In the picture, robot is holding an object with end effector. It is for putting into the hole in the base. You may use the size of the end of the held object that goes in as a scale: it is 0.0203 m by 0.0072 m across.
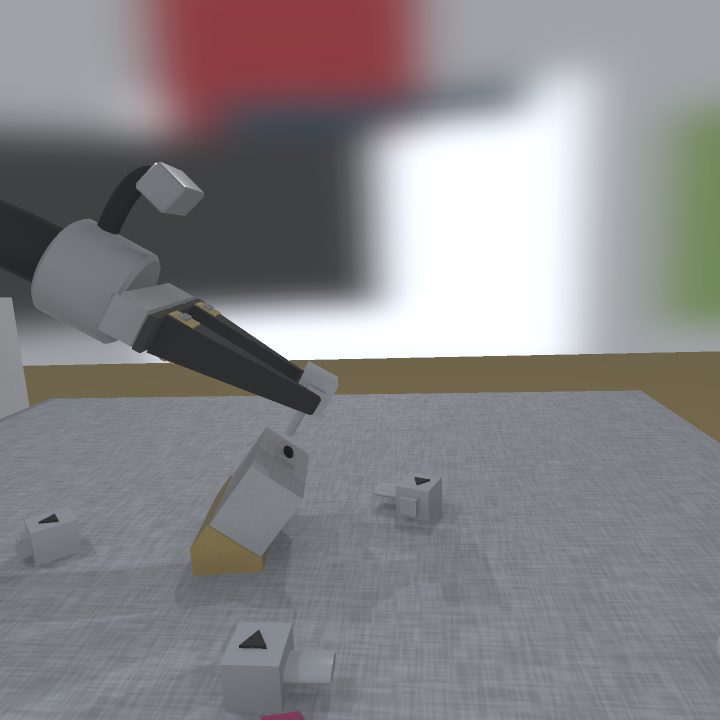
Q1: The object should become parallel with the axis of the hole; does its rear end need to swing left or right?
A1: Right
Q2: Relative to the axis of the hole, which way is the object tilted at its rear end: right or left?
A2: Left
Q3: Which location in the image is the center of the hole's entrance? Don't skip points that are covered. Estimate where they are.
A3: (288, 451)
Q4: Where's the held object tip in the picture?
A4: (289, 431)
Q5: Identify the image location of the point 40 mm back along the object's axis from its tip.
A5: (316, 384)
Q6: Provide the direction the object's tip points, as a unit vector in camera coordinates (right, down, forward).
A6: [-0.49, 0.86, 0.14]
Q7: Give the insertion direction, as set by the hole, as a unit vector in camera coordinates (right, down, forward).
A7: [-0.58, 0.80, 0.14]
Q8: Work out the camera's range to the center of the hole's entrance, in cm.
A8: 41.4 cm
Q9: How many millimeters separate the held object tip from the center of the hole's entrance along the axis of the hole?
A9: 12.0 mm
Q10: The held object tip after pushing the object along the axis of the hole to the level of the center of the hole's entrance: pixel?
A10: (280, 445)
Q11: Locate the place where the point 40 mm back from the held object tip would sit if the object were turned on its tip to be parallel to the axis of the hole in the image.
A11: (321, 387)
